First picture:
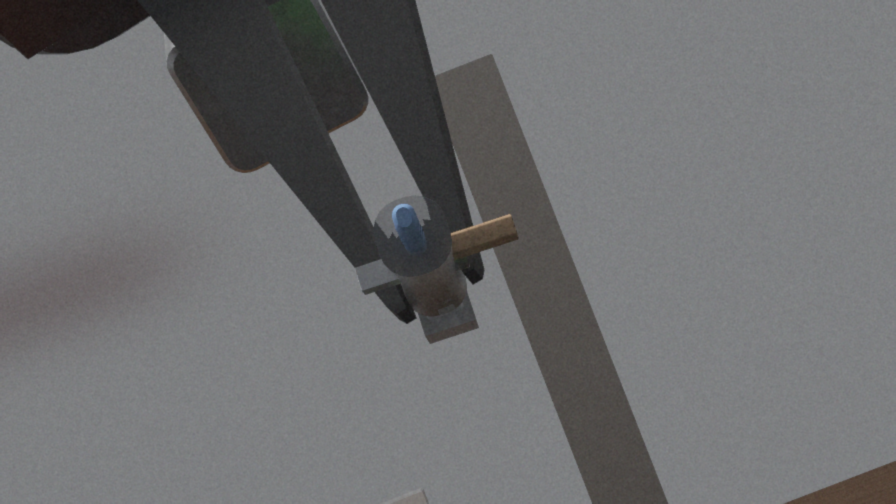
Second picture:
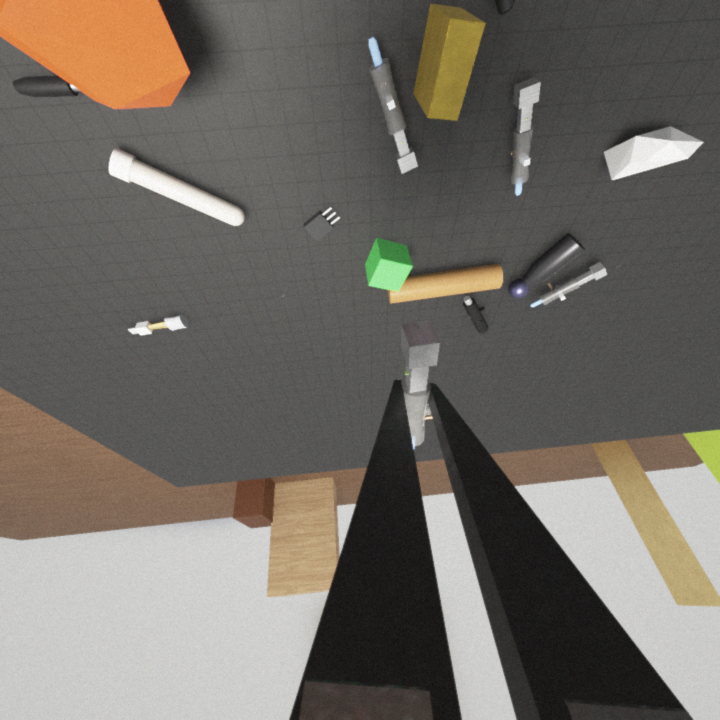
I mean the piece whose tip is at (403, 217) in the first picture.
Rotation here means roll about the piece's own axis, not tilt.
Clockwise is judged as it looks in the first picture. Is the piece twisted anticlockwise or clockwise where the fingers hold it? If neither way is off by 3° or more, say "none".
Clockwise
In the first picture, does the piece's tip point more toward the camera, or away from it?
Toward
